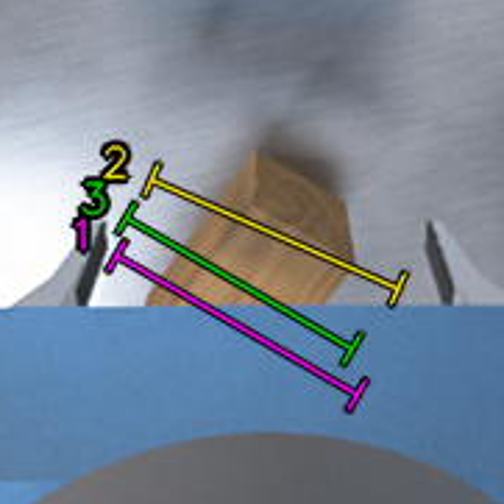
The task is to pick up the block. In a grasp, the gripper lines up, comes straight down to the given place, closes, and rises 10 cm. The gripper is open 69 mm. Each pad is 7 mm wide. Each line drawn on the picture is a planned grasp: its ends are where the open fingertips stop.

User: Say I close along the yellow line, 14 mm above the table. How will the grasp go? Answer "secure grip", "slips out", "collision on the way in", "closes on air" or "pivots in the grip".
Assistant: secure grip
